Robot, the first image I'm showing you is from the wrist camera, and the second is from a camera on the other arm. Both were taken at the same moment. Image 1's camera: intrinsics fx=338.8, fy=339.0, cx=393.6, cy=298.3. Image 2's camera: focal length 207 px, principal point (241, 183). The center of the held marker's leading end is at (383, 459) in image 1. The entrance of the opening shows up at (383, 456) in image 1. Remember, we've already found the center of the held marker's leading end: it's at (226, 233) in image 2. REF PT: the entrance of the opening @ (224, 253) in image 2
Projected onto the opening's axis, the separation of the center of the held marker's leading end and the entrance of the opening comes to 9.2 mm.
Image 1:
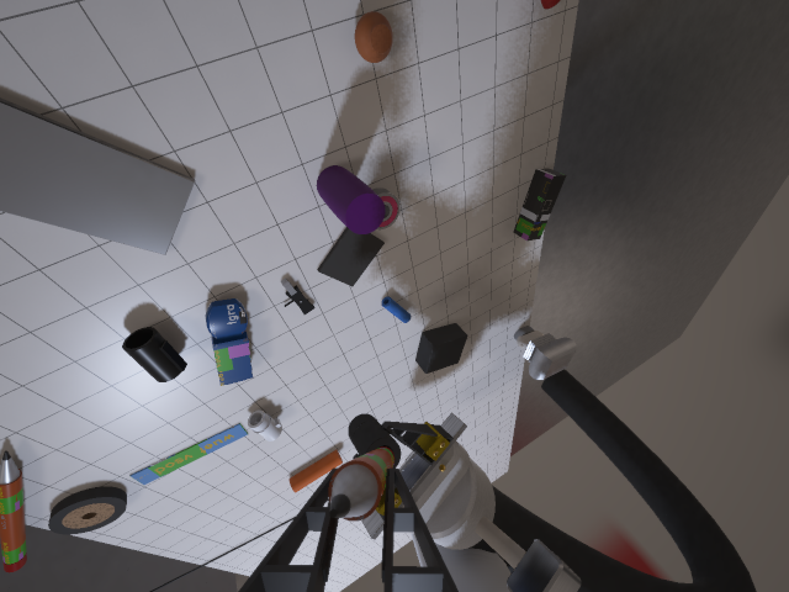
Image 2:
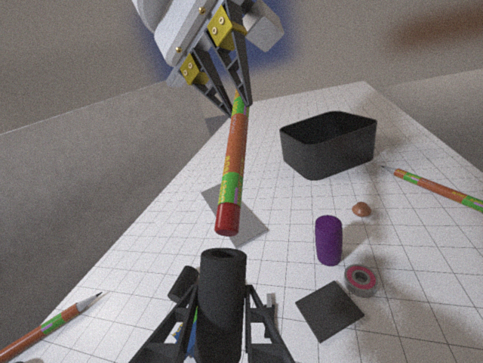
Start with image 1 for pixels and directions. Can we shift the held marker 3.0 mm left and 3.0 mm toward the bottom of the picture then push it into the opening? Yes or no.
No. That move goes the wrong way. Tilt the held marker's rear end 20 degrees right and 21 degrees toward the bottom of the picture, pivoting on its leading end. Shift the held marker 3.0 mm right and 3.0 mm toward the bottom of the picture. Then slide it straight in.
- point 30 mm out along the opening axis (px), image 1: (401, 481)
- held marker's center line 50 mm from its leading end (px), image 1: (377, 466)
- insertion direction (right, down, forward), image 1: [-0.34, 0.02, 0.94]
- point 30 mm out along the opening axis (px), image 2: (227, 193)
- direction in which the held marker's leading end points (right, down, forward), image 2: [-0.08, 0.84, -0.53]
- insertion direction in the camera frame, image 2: [-0.06, 1.00, -0.04]
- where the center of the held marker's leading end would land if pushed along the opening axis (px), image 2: (225, 251)
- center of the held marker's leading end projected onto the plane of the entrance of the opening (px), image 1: (378, 452)
